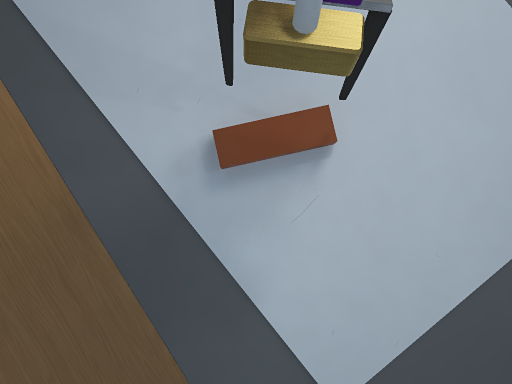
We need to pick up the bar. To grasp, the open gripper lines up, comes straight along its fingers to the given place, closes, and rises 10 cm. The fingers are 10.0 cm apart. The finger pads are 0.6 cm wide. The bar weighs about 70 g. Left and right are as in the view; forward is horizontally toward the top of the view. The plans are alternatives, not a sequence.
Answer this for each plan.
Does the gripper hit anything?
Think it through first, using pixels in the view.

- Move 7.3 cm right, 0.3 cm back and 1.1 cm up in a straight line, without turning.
Path of the gripper's tip: (285, 91) to (367, 90)
Height above the table: 4.8 cm to 5.9 cm
Nothing is in the way.
Answer: No

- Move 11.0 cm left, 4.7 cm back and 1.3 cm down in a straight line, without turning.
Path of the gripper's tip: (285, 91) to (170, 144)
Height above the table: 4.8 cm to 3.6 cm
Nothing is in the way.
Answer: No

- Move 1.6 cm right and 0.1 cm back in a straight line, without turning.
Path of the gripper's tip: (285, 91) to (302, 92)
Height above the table: 4.8 cm to 4.8 cm
Nothing is in the way.
Answer: No
